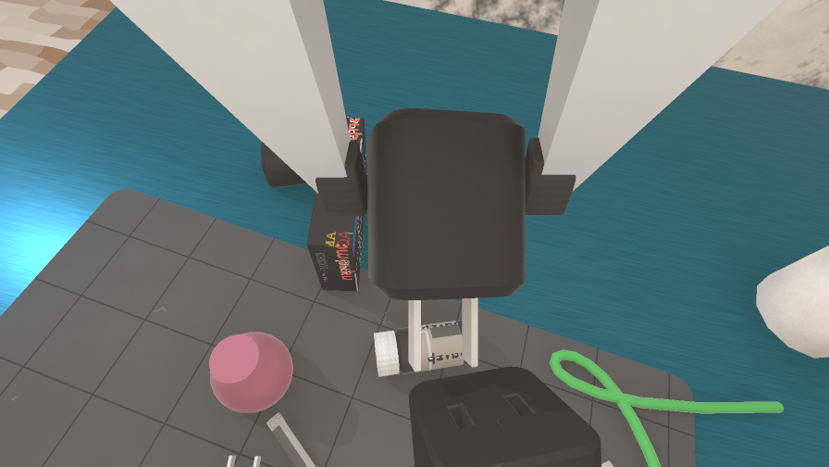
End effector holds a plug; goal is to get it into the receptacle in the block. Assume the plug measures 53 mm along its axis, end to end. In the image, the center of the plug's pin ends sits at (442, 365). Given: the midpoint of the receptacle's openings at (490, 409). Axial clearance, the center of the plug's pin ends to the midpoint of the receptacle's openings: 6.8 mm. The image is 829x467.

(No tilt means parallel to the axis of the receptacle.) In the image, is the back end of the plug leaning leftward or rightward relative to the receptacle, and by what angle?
Rightward, 4°
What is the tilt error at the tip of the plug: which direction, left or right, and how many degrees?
Left, 4°
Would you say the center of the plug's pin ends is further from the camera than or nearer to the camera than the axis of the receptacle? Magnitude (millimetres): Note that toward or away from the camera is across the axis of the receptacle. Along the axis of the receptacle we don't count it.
further, 7 mm
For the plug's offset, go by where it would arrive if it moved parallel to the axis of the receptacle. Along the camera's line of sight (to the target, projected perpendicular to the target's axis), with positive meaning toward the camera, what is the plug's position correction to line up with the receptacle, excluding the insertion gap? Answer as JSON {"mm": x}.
{"mm": 7}
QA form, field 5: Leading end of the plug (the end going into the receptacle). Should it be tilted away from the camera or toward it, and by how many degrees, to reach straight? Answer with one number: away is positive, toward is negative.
7°
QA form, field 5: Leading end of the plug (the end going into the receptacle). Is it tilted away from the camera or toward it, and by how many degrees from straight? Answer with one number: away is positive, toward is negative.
-7°
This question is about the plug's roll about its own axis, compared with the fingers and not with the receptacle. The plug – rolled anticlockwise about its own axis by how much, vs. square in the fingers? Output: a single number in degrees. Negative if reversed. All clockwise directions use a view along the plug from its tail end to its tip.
16
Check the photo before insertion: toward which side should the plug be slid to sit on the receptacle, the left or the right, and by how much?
The right, 9 mm
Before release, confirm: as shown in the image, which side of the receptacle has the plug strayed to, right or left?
Left
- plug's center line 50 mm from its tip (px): (442, 139)
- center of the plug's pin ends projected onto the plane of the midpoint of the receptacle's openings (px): (444, 394)
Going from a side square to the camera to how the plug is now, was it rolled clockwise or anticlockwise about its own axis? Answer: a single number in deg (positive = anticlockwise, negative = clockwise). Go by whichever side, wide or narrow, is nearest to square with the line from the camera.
16
